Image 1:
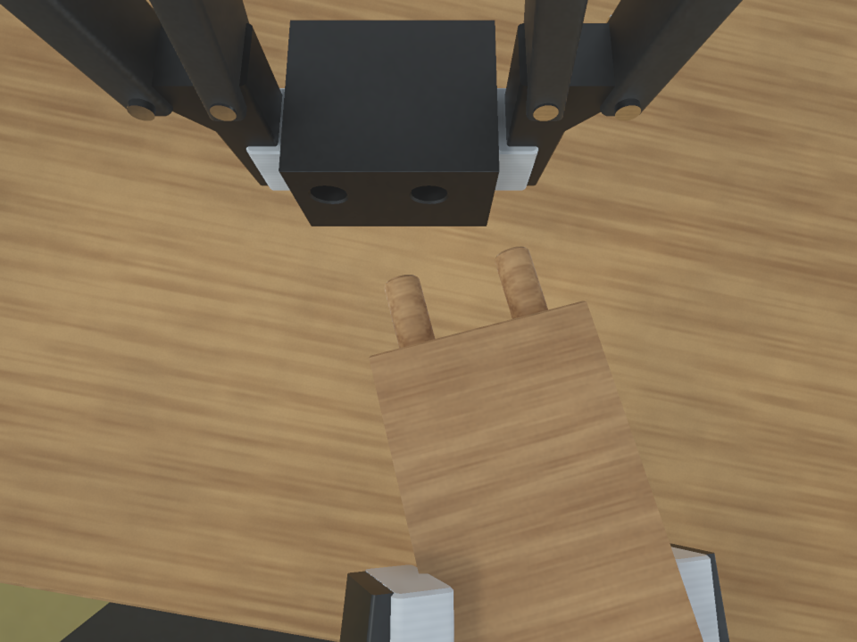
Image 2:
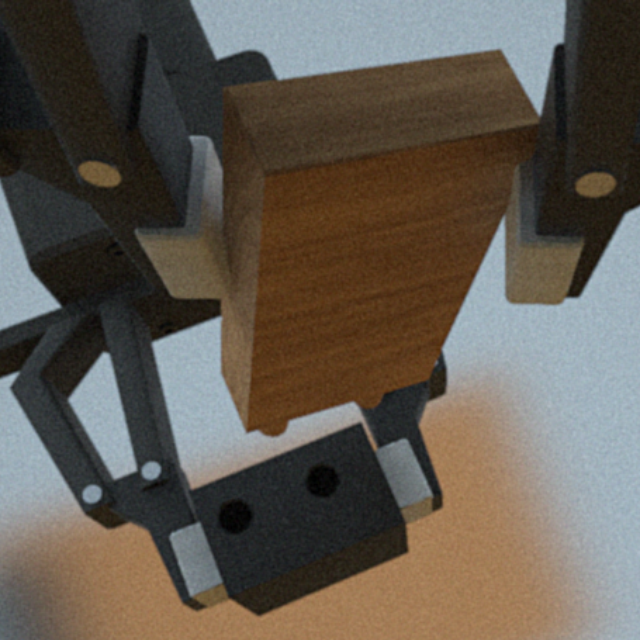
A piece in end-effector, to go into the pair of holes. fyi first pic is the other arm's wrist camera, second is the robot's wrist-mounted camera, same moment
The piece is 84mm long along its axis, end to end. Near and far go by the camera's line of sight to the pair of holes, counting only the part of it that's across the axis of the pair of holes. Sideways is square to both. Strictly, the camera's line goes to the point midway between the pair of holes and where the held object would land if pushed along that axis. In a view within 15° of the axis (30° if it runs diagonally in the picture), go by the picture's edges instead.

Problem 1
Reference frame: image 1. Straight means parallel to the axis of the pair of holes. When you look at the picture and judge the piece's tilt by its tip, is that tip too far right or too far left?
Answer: The tip is too far left.
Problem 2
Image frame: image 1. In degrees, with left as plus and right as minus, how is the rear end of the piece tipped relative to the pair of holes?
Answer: -14.6°
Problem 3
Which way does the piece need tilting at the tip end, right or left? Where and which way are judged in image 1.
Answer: Right
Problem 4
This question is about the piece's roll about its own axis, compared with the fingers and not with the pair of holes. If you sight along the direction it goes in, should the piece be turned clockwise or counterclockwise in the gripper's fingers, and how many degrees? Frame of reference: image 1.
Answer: Clockwise, 25.8 degrees
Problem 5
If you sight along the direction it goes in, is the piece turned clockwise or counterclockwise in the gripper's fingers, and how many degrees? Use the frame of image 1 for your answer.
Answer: Counterclockwise, 25.8 degrees
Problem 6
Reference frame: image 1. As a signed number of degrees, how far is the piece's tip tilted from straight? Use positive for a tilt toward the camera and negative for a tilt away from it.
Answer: -1.7°
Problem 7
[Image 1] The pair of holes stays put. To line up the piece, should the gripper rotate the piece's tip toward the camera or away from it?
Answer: Rotate the tip 1.7° toward the camera.
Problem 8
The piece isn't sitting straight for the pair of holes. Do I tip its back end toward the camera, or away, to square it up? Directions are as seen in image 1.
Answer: Away
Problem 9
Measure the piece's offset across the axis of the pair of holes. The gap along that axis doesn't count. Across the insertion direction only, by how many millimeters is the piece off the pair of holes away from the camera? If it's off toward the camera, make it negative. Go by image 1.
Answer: -10 mm
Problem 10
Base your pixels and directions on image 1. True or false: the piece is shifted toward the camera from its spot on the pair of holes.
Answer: True
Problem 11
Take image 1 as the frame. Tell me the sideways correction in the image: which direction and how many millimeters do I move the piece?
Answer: Left, 16 mm
